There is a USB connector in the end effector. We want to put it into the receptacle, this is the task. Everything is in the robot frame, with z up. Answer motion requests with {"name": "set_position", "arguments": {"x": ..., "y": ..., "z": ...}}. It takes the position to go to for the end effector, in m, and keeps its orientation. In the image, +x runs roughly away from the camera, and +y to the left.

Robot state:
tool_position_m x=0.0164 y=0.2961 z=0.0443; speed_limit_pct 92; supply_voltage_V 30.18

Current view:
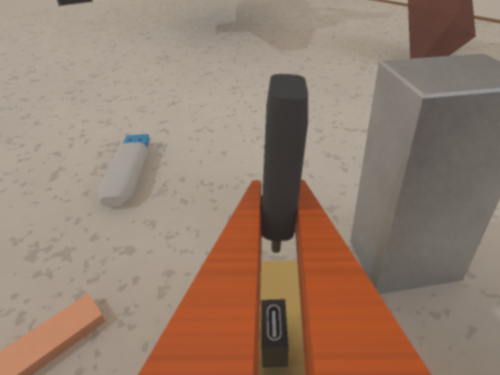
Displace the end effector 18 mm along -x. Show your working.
Now at x=0.0164 y=0.2961 z=0.0443
Move by x=-0.0180 y=0.0000 z=0.0000
x: 0.0164 - 0.0180 = -0.0016
y: 0.2961 + 0.0000 = 0.2961
z: 0.0443 + 0.0000 = 0.0443
Final answer: {"name": "set_position", "arguments": {"x": -0.0016, "y": 0.2961, "z": 0.0443}}
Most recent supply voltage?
30.18 V
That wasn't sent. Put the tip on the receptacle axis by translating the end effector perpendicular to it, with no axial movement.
{"name": "set_position", "arguments": {"x": 0.0036, "y": 0.2965, "z": 0.0443}}
